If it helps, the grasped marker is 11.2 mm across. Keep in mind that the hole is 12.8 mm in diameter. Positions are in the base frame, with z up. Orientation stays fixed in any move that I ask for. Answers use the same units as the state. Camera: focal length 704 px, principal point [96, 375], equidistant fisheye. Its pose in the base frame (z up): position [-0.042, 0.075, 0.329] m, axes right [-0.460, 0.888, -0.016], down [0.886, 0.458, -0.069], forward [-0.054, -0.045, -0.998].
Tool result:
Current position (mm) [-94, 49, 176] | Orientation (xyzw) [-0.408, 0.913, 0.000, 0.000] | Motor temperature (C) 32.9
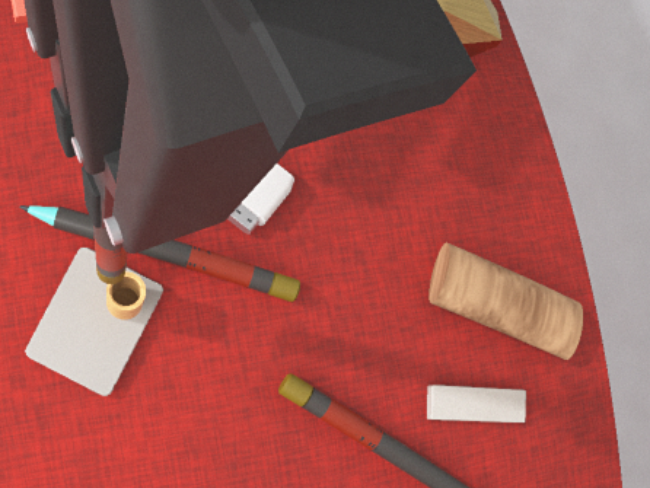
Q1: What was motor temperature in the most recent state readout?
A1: 32.9 C
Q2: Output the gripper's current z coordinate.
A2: 176
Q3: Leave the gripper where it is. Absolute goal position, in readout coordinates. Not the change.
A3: [-94, 49, 176]
